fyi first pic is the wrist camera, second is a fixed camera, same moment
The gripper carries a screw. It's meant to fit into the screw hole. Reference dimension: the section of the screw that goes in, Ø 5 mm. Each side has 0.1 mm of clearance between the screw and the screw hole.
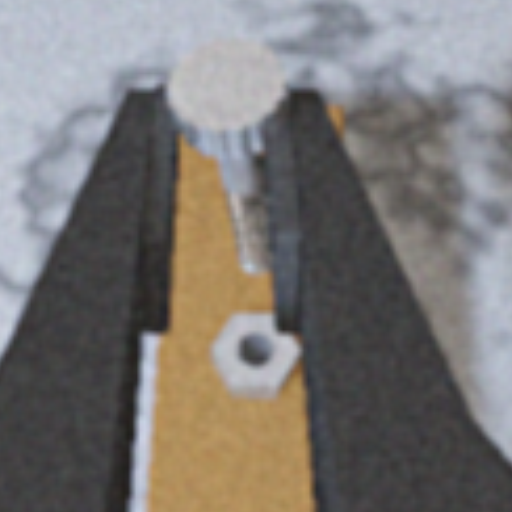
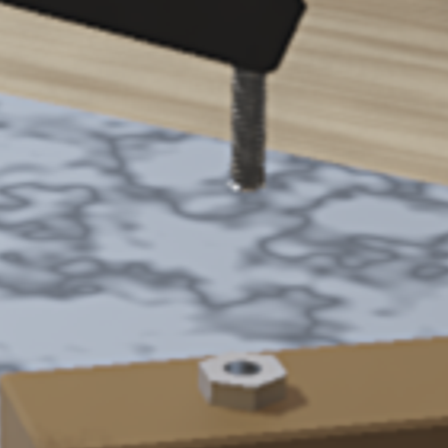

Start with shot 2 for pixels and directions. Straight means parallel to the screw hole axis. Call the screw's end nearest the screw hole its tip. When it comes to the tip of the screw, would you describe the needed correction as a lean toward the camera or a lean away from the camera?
Away
